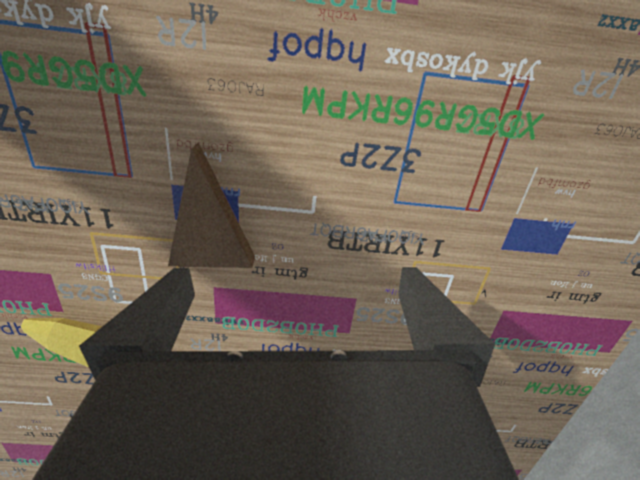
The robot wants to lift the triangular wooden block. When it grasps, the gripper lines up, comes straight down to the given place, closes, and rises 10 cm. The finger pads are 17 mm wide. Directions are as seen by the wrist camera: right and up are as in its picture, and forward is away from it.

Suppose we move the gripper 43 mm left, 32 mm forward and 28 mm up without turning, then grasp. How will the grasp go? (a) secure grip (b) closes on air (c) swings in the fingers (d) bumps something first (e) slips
a

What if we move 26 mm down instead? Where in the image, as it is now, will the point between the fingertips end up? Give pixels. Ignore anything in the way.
(296, 334)

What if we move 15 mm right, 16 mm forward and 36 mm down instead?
(326, 344)
